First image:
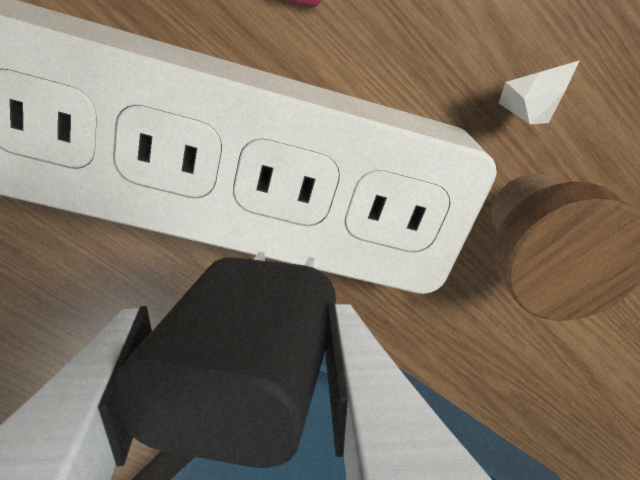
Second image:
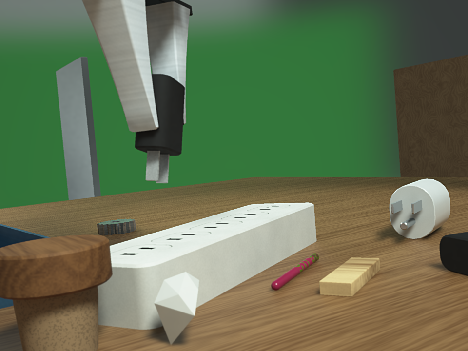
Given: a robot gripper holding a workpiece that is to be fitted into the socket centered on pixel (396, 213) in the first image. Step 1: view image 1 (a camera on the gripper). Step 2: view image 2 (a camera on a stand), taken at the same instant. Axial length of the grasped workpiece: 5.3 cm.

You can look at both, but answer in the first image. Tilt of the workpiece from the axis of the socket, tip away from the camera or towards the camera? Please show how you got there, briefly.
Tip at (286, 265)
50 mm back along its center line: (209, 407)
If it were straight, that would be at (266, 431)
The difference has a component of 24.2 px towards the camera
At about 4.55 px/mm, that's 24.2 / 4.55 = 5.3 mm
Its tail end leans asin(5.3 / 50) = 6° that way, so its tip points away from the camera
So: Away
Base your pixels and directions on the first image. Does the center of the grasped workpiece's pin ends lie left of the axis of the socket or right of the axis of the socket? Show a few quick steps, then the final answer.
Tip at (286, 265), socket at (396, 213)
Gap along the axis ≈ 29.2 mm
Pushed straight in, it lands at (292, 214)
Its miss has a component of 103.7 px left
Scale that way ≈ 3.27 px/mm
Offset = 103.7 / 3.27 = 31.7 mm
So: Left
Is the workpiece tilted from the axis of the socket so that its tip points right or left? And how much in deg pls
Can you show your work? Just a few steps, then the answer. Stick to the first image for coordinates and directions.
Tip at (286, 265)
50 mm back along its center line: (209, 407)
If it were straight, that would be at (266, 431)
The difference has a component of 51.9 px left
At about 6.26 px/mm, that's 51.9 / 6.26 = 8.3 mm
Its tail end leans asin(8.3 / 50) = 10° that way, so its tip points right
So: Right, 10°
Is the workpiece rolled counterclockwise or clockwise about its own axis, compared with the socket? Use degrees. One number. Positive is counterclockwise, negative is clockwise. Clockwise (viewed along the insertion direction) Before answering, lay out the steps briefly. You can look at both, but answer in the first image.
Across its tip, its midline runs from (259, 262) to (314, 268)
Matched to the socket, that would run from (260, 256) to (313, 274)
So it's rolled about 14° counterclockwise
So: 14
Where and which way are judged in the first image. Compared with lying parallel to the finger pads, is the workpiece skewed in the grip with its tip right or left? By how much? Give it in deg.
Right, 14°
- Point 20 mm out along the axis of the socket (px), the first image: (407, 245)
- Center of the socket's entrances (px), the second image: (138, 251)
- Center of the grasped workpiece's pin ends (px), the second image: (156, 181)
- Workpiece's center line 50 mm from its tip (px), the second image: (162, 86)
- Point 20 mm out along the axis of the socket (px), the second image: (134, 207)
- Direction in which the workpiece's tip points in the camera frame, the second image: [-0.04, 0.99, -0.10]
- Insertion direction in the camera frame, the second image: [0.08, 1.00, 0.05]
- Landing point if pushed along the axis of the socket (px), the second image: (162, 238)
